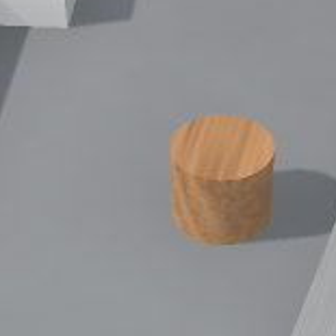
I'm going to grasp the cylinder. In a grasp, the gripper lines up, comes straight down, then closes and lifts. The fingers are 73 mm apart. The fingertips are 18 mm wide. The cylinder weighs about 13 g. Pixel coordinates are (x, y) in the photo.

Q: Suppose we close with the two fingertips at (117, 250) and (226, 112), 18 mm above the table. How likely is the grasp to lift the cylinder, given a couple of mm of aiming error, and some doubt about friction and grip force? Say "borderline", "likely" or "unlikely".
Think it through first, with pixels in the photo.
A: Way in: clear.
The fingers overlap it by 9 mm from their tips.
Width at the pads: 31 mm
Once gripped, the pads press on it about 10° from head-on.
Weight: about 13 g
Center of mass: (221, 179), 10 mm horizontally from the middle of where it's gripped
The pads can hold that.
Answer: likely
